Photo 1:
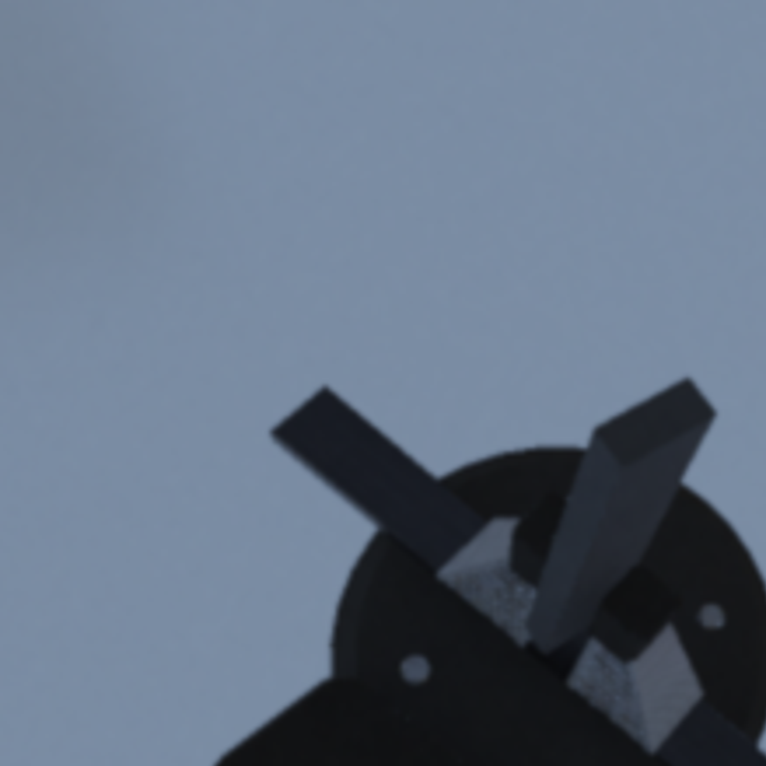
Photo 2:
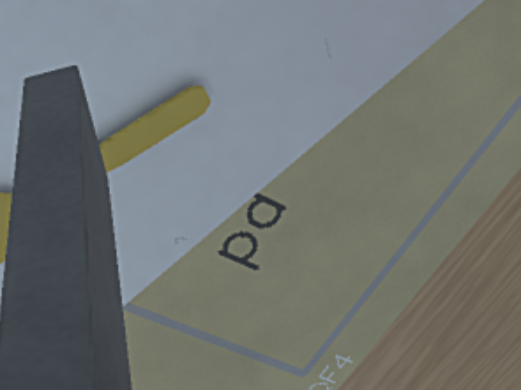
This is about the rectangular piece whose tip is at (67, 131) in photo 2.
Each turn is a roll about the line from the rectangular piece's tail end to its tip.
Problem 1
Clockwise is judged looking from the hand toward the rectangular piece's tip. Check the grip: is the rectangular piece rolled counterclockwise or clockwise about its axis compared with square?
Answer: counterclockwise

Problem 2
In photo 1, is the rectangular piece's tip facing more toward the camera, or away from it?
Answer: toward

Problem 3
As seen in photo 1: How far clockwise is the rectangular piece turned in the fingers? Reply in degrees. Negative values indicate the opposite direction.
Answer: 14

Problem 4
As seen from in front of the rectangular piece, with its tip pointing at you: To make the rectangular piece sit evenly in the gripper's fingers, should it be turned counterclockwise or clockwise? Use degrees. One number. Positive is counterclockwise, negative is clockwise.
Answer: 14

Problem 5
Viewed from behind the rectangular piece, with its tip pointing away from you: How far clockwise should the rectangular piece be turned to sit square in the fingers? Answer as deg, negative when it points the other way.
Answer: 14
